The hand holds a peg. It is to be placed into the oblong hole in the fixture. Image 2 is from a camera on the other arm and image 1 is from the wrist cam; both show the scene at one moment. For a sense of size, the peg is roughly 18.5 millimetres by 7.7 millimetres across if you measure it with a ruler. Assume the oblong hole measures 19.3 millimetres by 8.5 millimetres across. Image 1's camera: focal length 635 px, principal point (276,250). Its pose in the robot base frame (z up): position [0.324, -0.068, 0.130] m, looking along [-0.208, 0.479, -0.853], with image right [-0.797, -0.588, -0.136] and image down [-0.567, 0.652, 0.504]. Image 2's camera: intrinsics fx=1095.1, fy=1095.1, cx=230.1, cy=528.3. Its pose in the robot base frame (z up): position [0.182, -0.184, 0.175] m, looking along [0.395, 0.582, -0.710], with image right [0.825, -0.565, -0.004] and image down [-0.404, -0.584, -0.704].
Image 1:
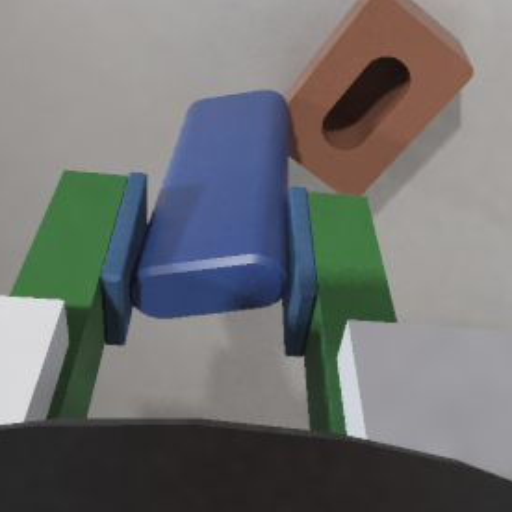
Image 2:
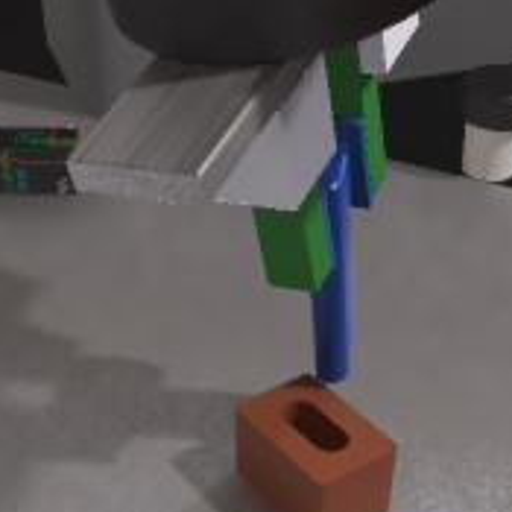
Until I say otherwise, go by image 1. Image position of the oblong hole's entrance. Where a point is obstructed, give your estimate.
(364,105)

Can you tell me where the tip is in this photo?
(237,113)

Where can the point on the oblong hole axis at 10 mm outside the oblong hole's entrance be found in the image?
(363,124)

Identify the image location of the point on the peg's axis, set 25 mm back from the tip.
(225,179)

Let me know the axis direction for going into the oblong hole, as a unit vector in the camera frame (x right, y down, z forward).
[0.14, -0.50, 0.85]

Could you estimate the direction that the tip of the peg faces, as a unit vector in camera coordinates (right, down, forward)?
[0.02, -0.57, 0.82]

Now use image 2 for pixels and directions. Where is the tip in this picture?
(335,358)

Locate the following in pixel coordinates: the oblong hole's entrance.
(314,425)

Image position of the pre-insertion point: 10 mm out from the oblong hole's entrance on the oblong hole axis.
(317,389)

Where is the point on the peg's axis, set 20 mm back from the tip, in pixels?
(331,289)

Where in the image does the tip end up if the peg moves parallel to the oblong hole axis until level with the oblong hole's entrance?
(334,365)

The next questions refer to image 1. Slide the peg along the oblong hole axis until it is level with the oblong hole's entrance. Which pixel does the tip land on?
(239,109)

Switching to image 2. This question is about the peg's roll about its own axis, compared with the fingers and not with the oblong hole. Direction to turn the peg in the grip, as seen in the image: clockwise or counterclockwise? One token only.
clockwise

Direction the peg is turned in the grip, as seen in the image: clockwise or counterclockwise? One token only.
counterclockwise

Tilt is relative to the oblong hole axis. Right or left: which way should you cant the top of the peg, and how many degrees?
Right, 5 degrees

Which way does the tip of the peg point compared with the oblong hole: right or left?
Right

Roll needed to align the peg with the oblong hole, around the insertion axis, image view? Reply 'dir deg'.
ccw 45

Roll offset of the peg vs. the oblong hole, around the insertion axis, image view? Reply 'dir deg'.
cw 45

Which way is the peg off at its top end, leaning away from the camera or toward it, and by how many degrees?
Toward the camera, 6°

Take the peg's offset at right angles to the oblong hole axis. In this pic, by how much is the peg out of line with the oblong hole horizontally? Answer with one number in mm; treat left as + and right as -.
-3.4 mm

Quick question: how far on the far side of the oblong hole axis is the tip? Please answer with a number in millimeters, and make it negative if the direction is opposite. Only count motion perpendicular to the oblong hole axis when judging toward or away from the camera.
22.3

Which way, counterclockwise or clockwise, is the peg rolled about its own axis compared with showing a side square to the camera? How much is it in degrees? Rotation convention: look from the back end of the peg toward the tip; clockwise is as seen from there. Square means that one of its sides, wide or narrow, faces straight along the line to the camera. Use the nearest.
8° clockwise

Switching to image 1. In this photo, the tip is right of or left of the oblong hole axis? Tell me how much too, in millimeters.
21.1 mm left

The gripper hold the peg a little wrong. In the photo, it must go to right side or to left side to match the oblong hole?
Right side

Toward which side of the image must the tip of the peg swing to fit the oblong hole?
Right
